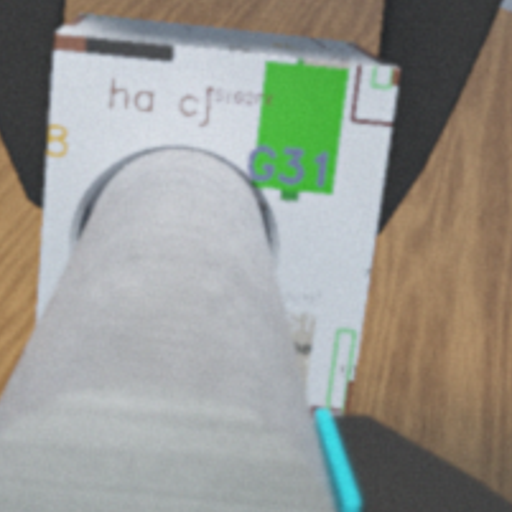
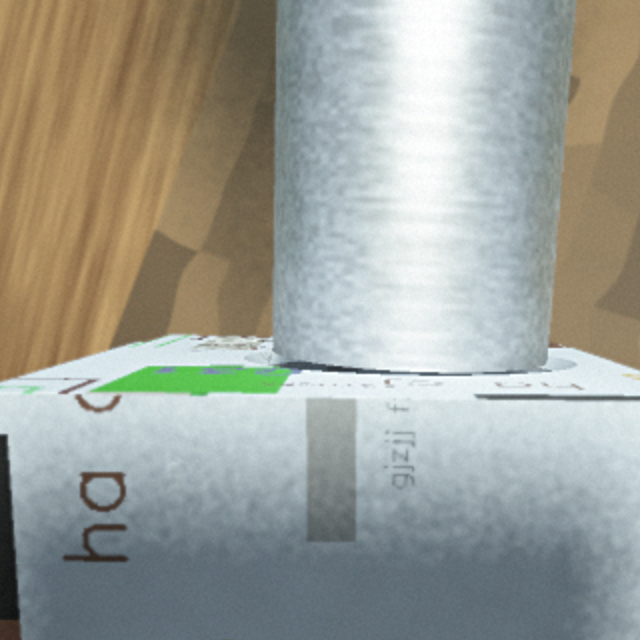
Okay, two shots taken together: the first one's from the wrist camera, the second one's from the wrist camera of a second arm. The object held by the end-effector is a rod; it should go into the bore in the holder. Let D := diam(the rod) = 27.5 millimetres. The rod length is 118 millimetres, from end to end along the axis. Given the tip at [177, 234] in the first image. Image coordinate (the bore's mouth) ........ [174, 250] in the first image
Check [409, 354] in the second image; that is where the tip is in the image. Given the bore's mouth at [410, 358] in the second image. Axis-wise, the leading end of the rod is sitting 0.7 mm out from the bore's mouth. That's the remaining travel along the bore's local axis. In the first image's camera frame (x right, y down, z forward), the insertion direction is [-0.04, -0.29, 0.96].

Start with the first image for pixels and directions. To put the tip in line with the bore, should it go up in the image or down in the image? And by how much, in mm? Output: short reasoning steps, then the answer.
Tip at [177, 234], bore at [174, 250]
Gap along the axis ≈ 0.7 mm
Pushed straight in, it lands at [177, 233]
Its miss has a component of 17.0 px up in the image
Scale that way ≈ 6.0 px/mm
Offset = 17.0 / 6.0 = 2.8 mm
Answer: down, 2.8 mm
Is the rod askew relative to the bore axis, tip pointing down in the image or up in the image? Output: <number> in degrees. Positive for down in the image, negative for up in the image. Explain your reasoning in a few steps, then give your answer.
Tip at [177, 234]
50 mm back along its center line: [169, 315]
If it were straight, that would be at [178, 328]
The difference has a component of 13.9 px up in the image
At about 7.83 px/mm, that's 13.9 / 7.83 = 1.8 mm
Its back end leans asin(1.8 / 50) = 2° that way, so its tip points down in the image
Answer: 2
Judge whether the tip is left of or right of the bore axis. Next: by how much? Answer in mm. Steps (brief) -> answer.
Tip at [177, 234], bore at [174, 250]
Gap along the axis ≈ 0.7 mm
Pushed straight in, it lands at [177, 233]
Its miss has a component of 3.5 px right
Scale that way ≈ 6.2 px/mm
Offset = 3.5 / 6.2 = 0.6 mm
Answer: right, 0.6 mm
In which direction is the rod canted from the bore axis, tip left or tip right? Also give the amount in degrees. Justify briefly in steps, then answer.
Tip at [177, 234]
50 mm back along its center line: [169, 315]
If it were straight, that would be at [178, 328]
The difference has a component of 8.8 px left
At about 8.26 px/mm, that's 8.8 / 8.26 = 1.1 mm
Its back end leans asin(1.1 / 50) = 1° that way, so its tip points right
Answer: right, 1°
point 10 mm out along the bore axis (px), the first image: [174, 265]
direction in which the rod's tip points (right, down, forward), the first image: [-0.01, -0.26, 0.97]
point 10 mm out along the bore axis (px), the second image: [412, 260]
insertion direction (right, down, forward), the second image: [-0.02, 0.98, 0.21]
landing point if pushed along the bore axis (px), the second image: [409, 361]
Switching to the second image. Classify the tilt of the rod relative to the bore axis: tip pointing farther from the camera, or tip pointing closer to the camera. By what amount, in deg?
farther, 2°
